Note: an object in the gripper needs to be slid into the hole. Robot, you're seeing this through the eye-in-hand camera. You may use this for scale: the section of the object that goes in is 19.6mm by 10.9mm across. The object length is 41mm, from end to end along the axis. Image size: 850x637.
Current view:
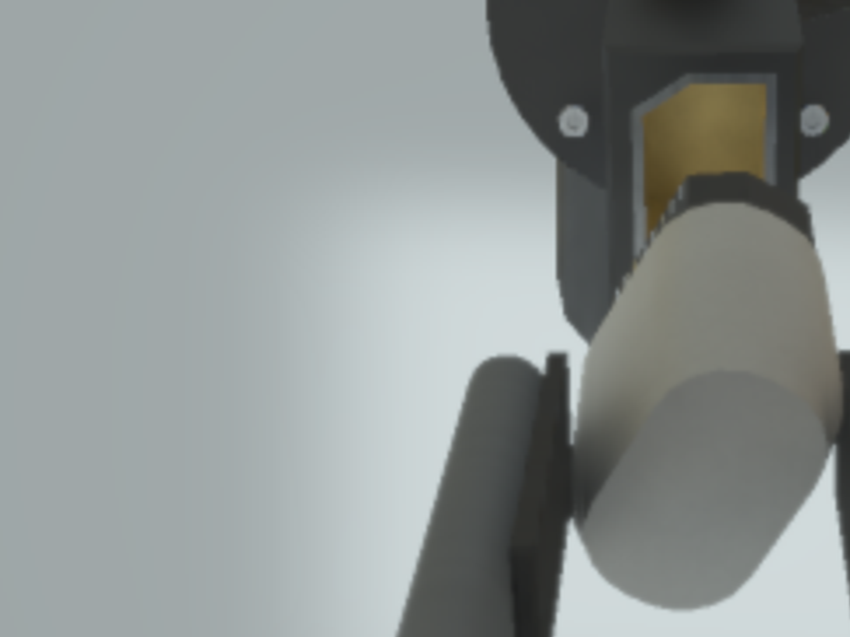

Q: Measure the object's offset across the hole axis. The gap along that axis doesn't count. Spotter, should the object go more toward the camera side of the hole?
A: Yes
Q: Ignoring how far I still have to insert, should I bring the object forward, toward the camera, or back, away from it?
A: I should bring it forward.
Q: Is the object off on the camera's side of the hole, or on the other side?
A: the other side
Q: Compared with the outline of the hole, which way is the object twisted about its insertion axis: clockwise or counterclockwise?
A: It's twisted clockwise.
